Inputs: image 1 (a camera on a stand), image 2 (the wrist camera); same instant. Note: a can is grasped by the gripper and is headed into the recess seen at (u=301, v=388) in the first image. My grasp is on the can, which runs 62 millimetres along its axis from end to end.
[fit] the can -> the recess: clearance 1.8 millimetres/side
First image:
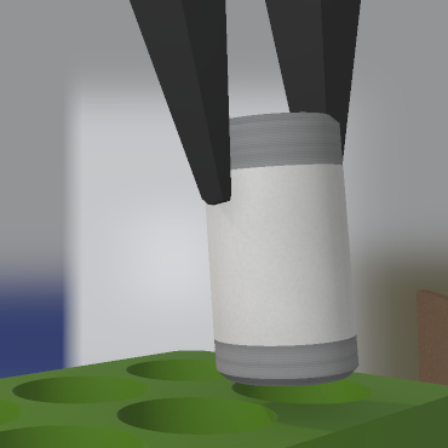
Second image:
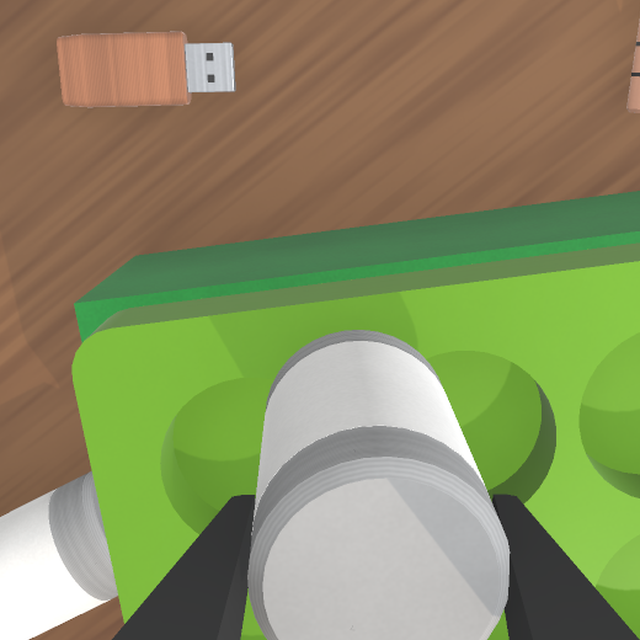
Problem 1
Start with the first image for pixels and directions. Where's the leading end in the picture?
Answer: (286, 374)
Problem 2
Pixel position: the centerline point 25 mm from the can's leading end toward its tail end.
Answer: (279, 270)
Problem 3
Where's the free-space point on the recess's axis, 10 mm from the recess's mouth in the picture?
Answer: (300, 351)
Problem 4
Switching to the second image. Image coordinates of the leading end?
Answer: (355, 413)
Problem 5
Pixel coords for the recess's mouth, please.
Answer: (254, 467)
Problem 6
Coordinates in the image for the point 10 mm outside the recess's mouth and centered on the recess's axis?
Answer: (249, 486)
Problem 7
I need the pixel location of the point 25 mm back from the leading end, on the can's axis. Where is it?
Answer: (363, 467)
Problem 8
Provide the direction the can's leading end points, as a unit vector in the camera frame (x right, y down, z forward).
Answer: [-0.05, -0.29, 0.96]
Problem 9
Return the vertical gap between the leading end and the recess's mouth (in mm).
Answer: 8
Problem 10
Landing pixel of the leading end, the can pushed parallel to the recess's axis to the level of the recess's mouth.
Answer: (355, 400)
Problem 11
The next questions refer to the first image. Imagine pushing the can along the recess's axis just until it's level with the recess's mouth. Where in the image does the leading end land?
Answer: (287, 408)
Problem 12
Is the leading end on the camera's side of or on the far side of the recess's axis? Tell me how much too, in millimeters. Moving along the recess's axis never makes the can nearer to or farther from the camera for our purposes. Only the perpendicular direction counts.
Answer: 24 mm to the camera's side
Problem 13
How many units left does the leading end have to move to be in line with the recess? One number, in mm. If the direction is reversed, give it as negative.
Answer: -4
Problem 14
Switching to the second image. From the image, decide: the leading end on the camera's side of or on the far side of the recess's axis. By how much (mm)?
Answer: 16 mm to the camera's side
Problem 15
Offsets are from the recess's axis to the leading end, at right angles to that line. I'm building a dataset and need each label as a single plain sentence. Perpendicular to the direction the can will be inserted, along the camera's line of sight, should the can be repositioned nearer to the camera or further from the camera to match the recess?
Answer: It should be repositioned further from the camera.
